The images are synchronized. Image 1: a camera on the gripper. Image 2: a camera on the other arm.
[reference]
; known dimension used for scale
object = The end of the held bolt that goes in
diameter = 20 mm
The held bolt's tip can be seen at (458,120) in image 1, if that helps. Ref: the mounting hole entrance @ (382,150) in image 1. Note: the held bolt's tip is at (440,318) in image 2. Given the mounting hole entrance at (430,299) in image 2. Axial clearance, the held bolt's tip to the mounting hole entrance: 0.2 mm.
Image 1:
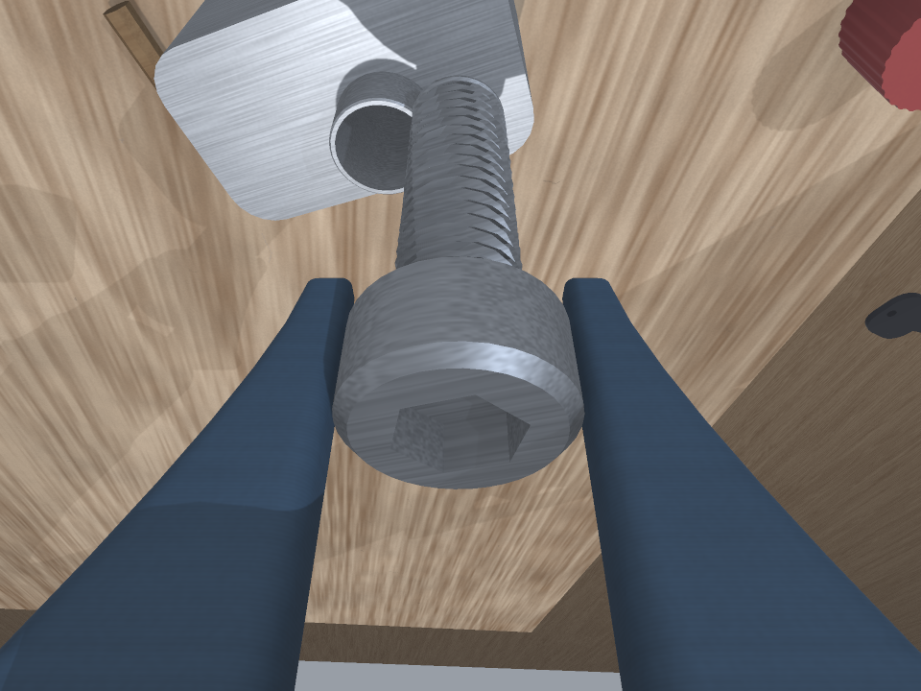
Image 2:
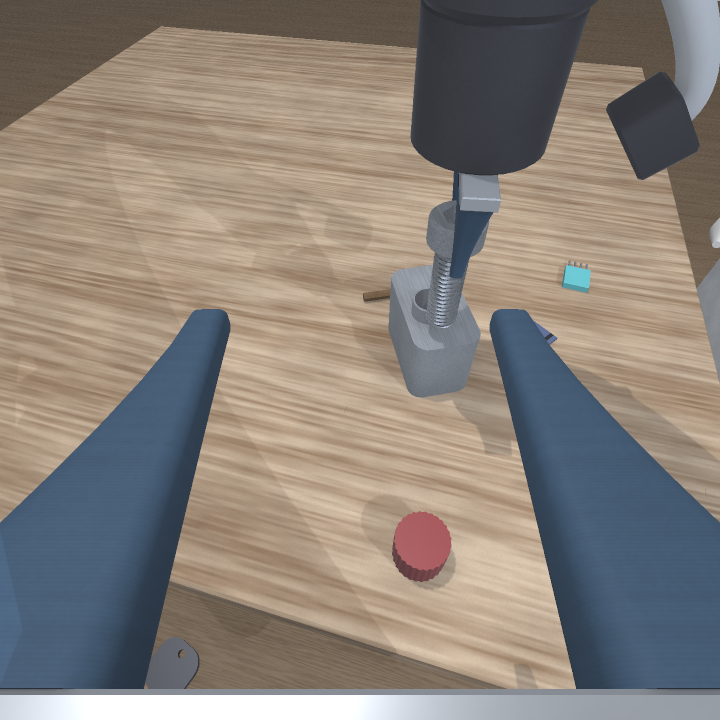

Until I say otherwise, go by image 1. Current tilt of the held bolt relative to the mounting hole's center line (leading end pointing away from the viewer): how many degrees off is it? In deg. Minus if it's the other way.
0
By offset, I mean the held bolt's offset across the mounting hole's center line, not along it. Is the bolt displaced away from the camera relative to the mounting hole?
No
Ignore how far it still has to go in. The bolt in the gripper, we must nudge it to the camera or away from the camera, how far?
Away from the camera, 9 mm.
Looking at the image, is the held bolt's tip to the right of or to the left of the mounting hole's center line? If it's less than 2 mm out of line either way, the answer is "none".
Right
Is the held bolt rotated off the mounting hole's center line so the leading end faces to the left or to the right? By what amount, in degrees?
0°
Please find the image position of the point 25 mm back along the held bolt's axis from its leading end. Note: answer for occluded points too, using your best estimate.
(458,189)
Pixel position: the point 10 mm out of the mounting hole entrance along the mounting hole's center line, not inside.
(378,176)
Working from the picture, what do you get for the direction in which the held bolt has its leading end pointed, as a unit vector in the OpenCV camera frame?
[0.00, -0.75, 0.66]
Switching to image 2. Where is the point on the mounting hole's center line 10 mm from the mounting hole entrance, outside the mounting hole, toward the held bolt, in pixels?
(431,288)
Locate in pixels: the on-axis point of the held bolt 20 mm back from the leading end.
(444,295)
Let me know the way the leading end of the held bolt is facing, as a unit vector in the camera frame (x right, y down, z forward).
[0.01, 0.61, 0.79]
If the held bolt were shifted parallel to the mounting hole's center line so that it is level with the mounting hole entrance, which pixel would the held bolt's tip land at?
(440,318)
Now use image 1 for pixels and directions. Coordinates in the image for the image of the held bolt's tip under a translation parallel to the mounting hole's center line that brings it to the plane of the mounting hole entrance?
(458,119)
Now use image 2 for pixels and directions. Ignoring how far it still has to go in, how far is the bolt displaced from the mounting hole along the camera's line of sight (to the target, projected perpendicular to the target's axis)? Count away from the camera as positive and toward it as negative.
-16 mm
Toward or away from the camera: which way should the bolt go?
Away from the camera
